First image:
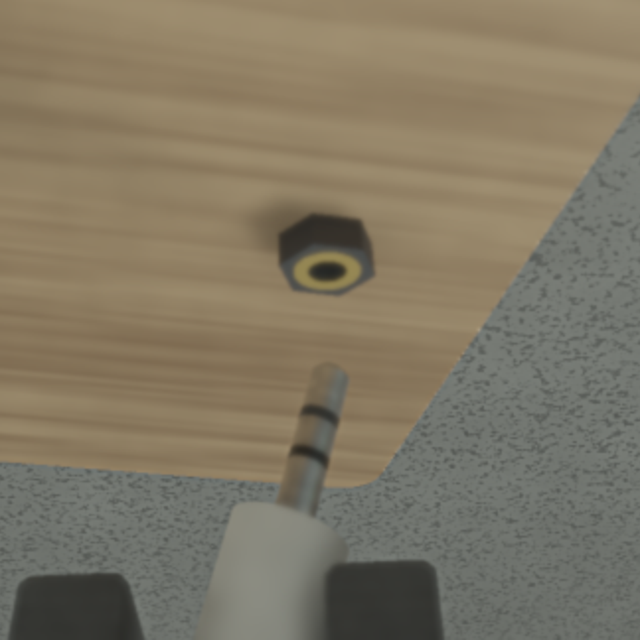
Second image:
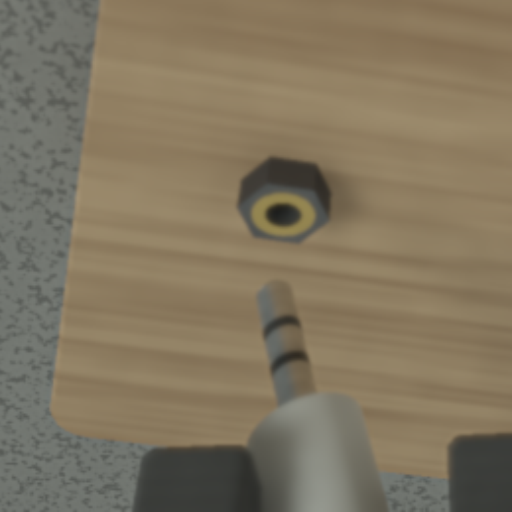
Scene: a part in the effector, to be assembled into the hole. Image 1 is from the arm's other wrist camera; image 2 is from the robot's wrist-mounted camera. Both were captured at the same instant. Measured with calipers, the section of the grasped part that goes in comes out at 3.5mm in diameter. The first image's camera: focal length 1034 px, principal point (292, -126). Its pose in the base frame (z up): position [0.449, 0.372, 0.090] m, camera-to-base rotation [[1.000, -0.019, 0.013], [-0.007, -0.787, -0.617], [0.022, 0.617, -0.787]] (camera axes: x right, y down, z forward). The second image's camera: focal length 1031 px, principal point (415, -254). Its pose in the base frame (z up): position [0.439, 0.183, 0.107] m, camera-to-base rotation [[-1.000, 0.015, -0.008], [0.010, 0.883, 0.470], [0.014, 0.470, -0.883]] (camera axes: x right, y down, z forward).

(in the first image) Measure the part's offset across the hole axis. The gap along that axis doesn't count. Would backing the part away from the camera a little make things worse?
Yes

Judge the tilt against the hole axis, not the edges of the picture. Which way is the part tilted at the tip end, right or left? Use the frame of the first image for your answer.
Right
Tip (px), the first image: (332, 369)
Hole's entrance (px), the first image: (327, 271)
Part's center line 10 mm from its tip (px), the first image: (302, 481)
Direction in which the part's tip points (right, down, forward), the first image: [0.28, -0.61, 0.75]
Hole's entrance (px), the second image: (283, 214)
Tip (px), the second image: (272, 289)
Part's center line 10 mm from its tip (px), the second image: (294, 388)
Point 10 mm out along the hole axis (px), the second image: (273, 304)
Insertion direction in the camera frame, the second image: [-0.01, -0.47, 0.88]
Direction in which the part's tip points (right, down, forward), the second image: [-0.31, -0.43, 0.85]
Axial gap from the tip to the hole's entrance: 9 mm
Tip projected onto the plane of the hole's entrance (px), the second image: (282, 206)
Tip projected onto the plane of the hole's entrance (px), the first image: (327, 277)

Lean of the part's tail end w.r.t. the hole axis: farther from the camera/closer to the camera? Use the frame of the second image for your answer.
Closer
